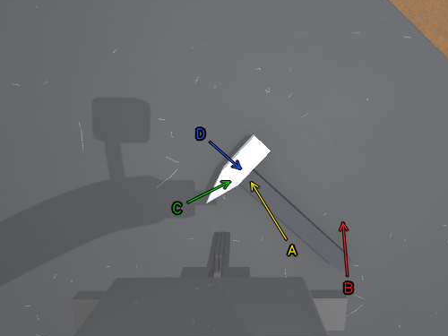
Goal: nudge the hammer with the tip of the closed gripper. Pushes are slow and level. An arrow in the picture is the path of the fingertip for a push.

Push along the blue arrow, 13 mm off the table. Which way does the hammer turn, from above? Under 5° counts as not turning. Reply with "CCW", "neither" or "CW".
neither
